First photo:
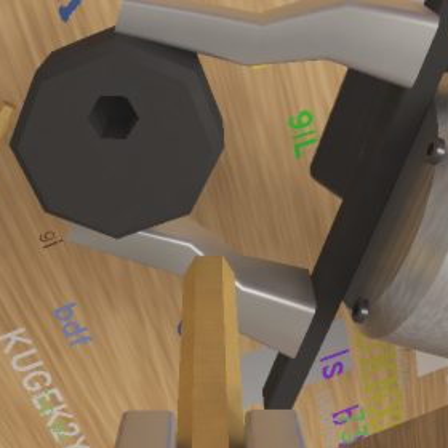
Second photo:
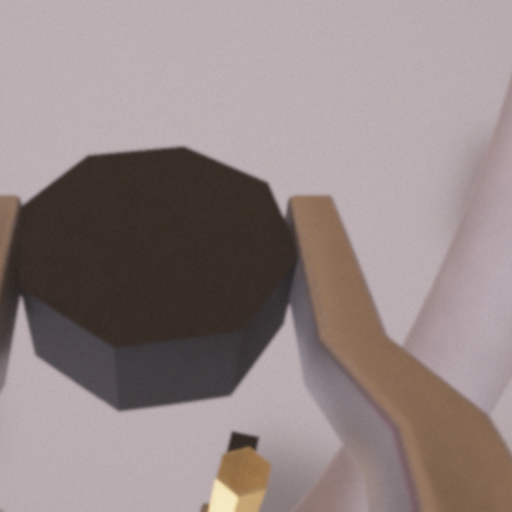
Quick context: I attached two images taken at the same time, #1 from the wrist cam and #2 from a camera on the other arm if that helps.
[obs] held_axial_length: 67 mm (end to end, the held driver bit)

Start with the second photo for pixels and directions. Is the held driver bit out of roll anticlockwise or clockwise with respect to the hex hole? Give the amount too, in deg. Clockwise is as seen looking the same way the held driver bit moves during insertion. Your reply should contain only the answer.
anticlockwise, 3°
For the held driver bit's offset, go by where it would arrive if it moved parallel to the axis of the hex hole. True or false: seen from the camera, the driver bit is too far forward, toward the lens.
True
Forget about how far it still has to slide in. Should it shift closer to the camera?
No
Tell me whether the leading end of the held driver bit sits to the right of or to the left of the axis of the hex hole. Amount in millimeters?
right, 19.7 mm
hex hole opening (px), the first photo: [113, 117]
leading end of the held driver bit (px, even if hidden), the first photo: [209, 272]
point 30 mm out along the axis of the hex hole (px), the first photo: [86, 191]
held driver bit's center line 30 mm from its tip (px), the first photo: [209, 387]
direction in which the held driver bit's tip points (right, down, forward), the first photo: [-0.03, -0.64, 0.77]
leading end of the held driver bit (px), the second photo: [244, 470]
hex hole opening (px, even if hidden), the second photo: [117, 302]
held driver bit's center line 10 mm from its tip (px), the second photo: [236, 496]
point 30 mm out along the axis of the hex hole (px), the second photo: [124, 405]
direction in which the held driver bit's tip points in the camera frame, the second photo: [0.00, -0.78, -0.63]
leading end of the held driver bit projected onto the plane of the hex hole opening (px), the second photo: [255, 431]
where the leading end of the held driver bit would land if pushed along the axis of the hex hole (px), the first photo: [208, 238]
